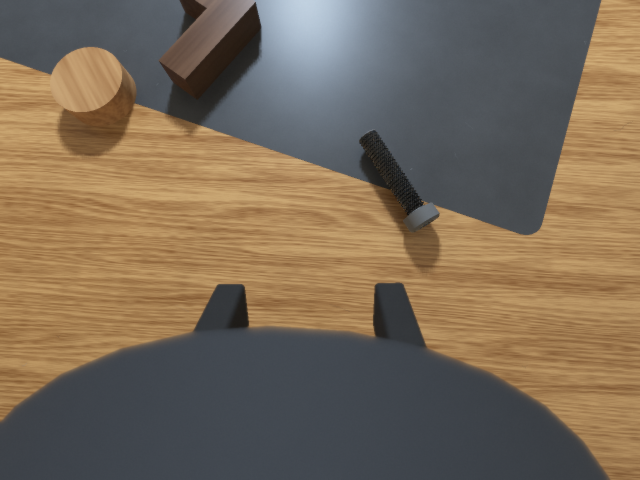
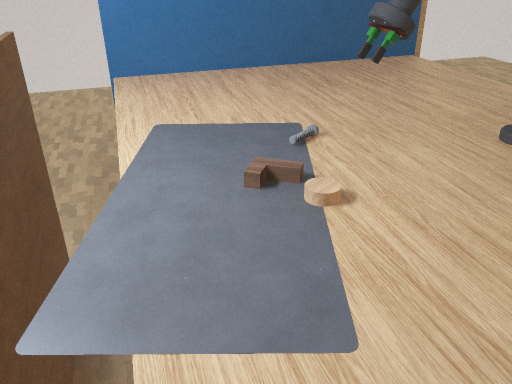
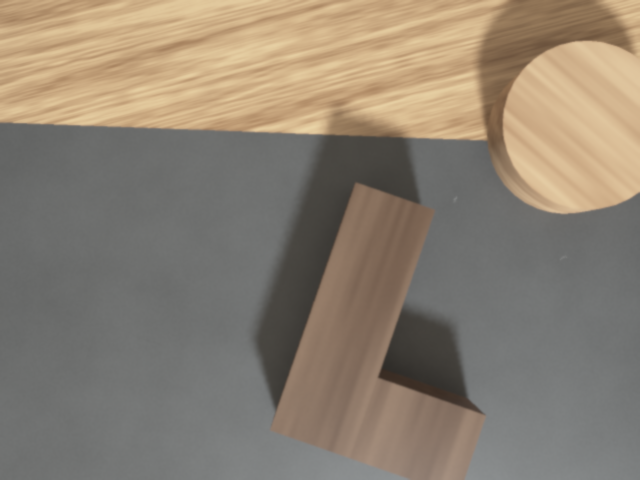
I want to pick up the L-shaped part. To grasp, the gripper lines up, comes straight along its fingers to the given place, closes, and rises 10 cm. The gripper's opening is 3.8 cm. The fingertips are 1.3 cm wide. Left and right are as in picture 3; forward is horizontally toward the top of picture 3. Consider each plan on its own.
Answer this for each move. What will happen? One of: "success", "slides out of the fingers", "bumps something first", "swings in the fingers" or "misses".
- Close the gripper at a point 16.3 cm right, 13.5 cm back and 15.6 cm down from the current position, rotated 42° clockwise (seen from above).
success
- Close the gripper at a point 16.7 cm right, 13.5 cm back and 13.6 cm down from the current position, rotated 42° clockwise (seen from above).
misses
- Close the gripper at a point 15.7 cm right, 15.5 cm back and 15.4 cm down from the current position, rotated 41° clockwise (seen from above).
success
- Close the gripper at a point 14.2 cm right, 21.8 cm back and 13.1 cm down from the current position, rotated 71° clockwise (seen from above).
misses
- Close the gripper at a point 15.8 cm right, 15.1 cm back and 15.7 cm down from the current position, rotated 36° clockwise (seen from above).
success
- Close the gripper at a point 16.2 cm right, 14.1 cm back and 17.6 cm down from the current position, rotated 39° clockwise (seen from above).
bumps something first
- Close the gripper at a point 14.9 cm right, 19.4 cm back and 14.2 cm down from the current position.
bumps something first
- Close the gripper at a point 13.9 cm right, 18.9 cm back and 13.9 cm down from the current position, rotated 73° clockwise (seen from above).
bumps something first
